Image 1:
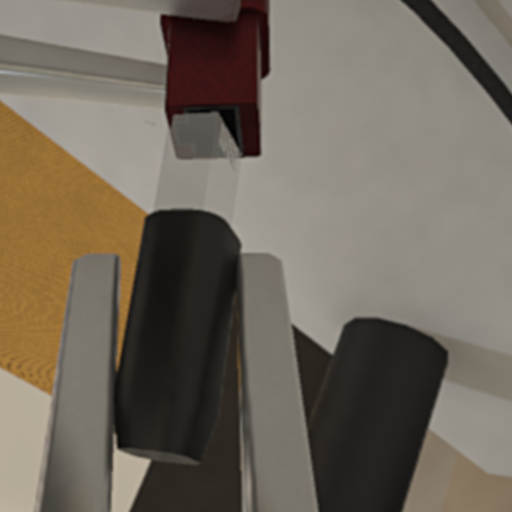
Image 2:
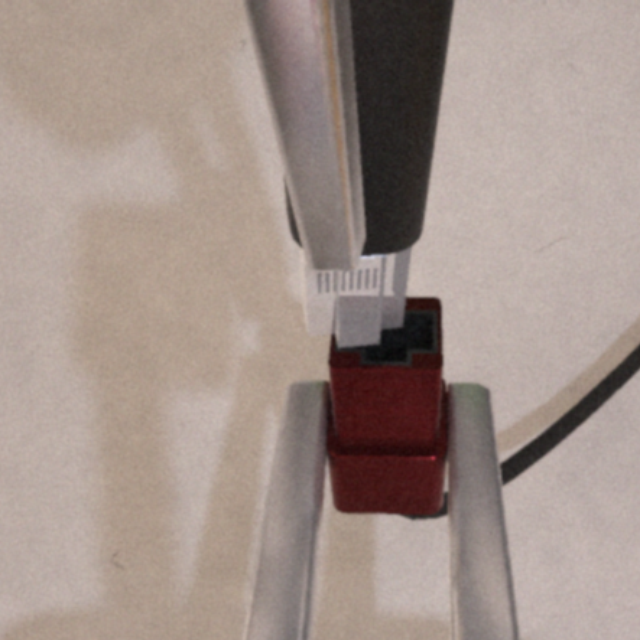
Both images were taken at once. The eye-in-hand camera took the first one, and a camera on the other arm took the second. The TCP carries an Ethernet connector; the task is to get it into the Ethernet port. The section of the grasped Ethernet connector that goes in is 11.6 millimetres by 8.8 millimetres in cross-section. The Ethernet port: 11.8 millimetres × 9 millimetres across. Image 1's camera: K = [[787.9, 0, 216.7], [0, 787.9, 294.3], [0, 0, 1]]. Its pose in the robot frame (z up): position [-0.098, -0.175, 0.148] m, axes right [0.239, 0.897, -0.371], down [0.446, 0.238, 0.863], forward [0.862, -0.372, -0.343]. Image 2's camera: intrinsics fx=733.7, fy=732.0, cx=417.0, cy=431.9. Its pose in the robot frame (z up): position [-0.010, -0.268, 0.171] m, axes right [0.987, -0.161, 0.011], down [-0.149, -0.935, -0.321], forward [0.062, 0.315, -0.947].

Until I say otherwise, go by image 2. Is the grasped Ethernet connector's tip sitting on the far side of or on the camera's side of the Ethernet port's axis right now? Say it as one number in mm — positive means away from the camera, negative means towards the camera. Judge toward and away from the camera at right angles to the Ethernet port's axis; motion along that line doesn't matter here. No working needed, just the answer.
-0.1
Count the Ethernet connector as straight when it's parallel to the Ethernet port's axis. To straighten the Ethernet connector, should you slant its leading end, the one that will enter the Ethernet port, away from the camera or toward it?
toward
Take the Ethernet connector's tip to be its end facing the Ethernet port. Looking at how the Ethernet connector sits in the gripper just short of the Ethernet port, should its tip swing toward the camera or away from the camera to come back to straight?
Its tip should swing 7° toward the camera.
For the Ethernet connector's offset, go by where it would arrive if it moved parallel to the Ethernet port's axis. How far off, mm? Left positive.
4.4 mm
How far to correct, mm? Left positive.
-4.4 mm
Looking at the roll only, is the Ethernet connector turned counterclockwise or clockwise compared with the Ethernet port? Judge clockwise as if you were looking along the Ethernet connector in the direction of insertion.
Counterclockwise
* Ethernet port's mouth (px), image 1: (214, 132)
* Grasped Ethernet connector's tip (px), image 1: (209, 134)
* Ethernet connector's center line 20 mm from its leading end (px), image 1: (189, 262)
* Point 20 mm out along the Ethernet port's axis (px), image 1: (211, 251)
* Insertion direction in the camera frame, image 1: [0.02, -0.92, 0.39]
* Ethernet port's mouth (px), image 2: (387, 330)
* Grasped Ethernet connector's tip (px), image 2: (351, 312)
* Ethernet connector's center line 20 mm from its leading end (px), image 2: (355, 181)
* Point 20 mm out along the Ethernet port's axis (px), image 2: (385, 193)
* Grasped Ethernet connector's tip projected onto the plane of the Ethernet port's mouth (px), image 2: (352, 332)
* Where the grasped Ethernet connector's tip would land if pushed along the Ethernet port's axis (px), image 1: (209, 115)
